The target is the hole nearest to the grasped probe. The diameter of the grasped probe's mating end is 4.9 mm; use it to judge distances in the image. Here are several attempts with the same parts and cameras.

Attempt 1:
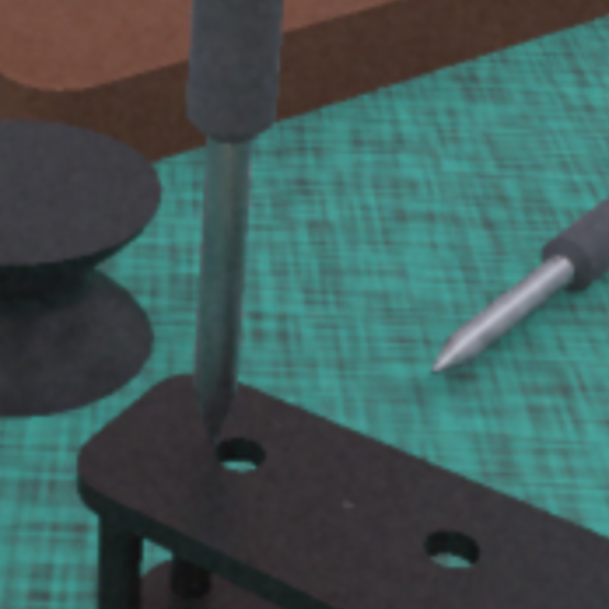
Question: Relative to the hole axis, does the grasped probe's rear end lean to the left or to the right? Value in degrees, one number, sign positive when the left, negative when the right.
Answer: -1
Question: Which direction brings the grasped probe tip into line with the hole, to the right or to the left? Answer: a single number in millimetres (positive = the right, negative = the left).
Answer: 3
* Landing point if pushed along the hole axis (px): (212, 443)
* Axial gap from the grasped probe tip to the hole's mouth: 0 mm

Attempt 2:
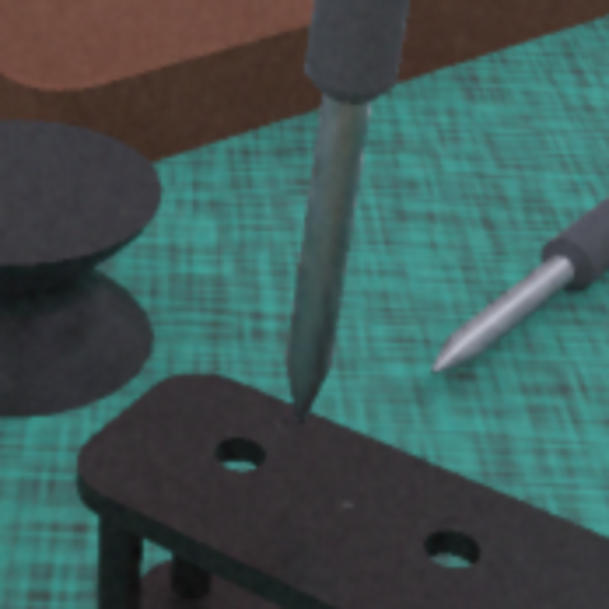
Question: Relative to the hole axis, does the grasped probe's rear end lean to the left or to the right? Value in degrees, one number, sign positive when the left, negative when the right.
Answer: -4
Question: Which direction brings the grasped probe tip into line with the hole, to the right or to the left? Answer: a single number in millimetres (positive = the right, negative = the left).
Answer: -6
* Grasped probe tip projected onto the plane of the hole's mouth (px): (295, 477)
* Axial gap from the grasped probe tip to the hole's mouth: 7 mm

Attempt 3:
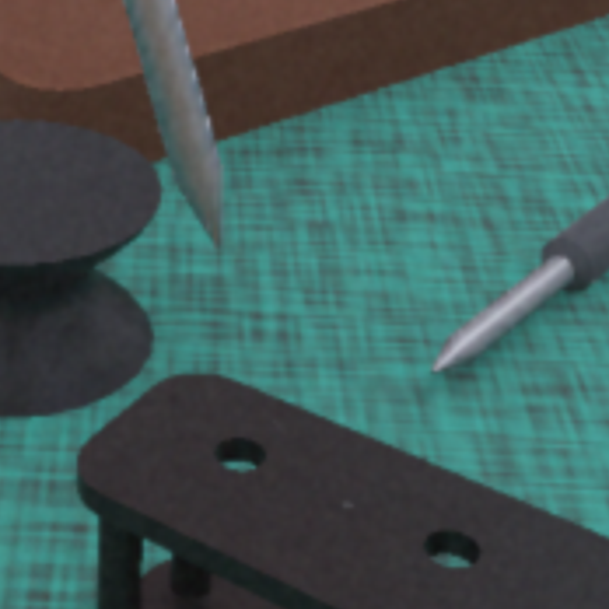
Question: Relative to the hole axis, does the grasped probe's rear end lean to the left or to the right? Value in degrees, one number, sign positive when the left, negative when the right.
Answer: 18
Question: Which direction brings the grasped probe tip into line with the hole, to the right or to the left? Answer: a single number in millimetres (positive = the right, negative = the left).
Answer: 3
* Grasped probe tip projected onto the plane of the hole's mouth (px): (207, 497)
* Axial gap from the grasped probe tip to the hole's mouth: 30 mm

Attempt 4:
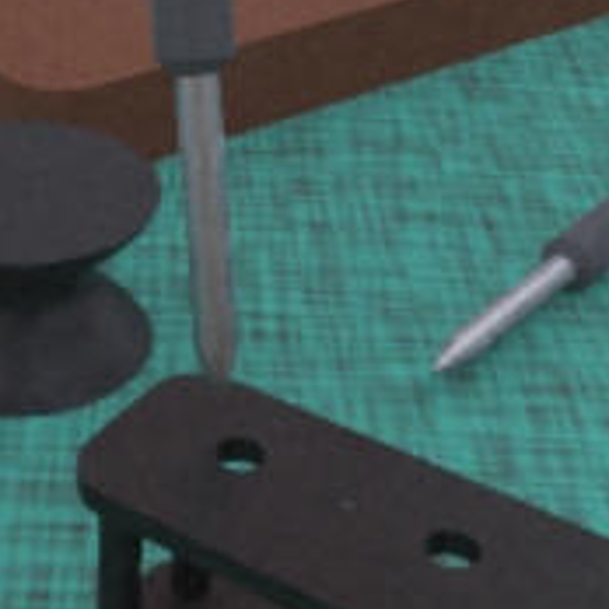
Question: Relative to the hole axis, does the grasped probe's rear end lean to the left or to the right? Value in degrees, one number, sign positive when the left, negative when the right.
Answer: 7
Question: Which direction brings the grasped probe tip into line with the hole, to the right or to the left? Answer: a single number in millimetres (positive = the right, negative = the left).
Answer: 2
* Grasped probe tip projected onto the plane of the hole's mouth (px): (220, 430)
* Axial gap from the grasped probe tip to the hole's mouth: 2 mm

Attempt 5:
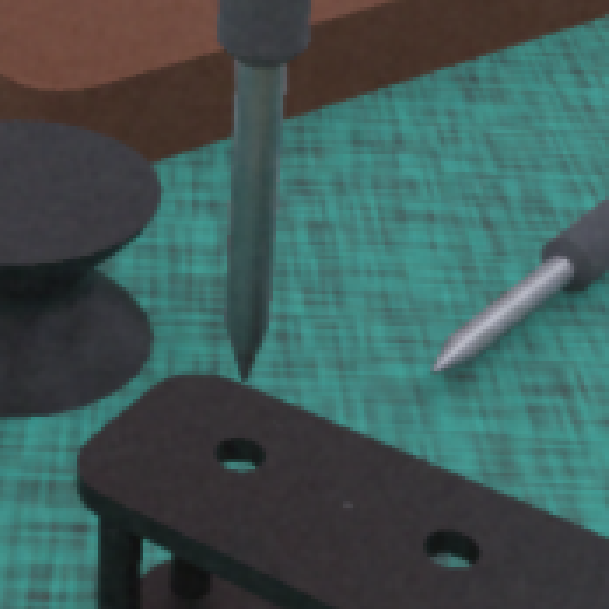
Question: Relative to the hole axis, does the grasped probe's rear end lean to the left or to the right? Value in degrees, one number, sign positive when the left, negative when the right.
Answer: 0
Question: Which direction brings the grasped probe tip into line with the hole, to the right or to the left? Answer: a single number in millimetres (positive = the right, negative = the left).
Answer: 0
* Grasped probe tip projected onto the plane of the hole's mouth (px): (240, 453)
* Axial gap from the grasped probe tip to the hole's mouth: 10 mm

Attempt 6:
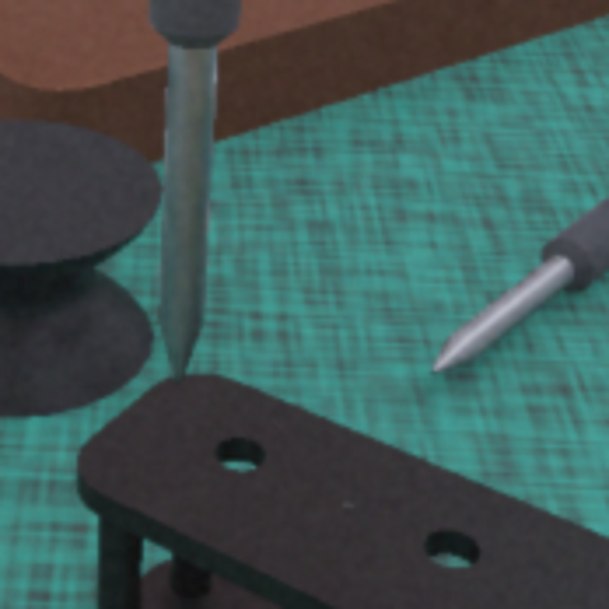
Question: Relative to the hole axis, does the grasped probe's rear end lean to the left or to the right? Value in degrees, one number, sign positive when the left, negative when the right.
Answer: 0
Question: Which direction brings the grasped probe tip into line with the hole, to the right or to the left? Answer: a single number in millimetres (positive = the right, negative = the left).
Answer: 7
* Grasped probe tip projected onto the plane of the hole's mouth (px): (175, 469)
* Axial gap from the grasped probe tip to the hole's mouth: 11 mm

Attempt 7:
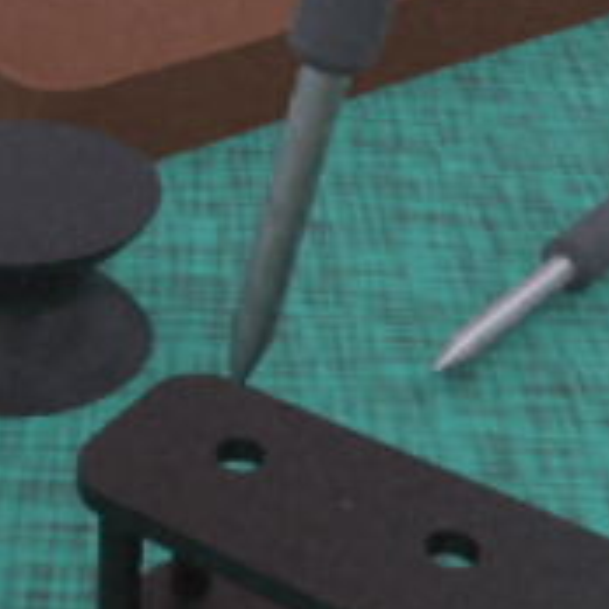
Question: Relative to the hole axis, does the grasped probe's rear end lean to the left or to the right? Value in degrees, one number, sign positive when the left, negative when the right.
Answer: -11
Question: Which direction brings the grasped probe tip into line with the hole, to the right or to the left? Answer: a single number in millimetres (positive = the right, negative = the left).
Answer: 1
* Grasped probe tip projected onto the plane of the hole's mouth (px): (230, 470)
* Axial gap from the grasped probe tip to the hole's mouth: 10 mm

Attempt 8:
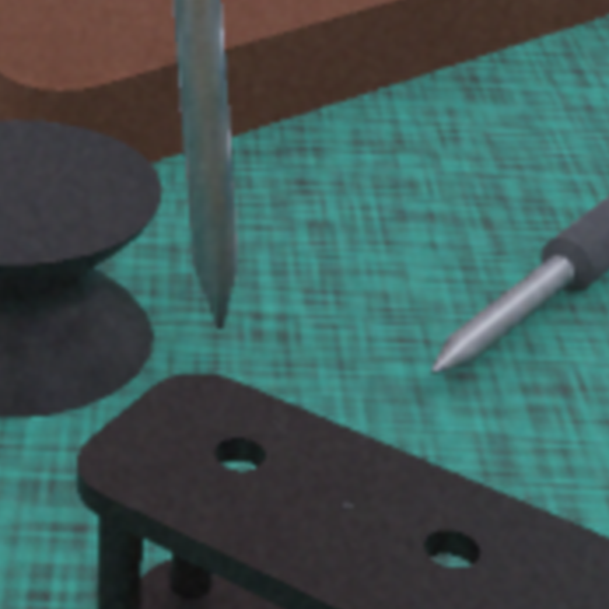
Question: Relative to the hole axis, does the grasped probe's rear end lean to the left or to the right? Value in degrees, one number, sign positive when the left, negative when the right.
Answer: 6
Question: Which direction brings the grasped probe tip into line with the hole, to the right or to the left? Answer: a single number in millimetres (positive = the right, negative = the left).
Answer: 3
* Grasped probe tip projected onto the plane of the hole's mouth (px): (214, 448)
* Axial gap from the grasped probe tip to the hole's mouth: 15 mm
